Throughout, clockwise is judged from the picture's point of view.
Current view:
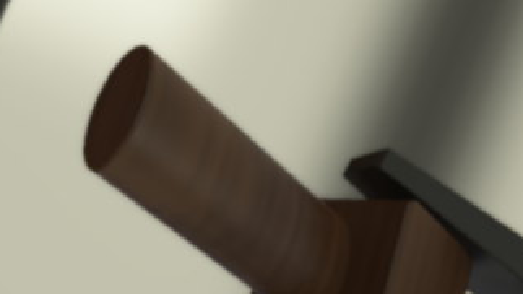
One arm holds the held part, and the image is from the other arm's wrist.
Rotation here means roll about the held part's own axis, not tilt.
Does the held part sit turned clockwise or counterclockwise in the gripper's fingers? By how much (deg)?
6° counterclockwise
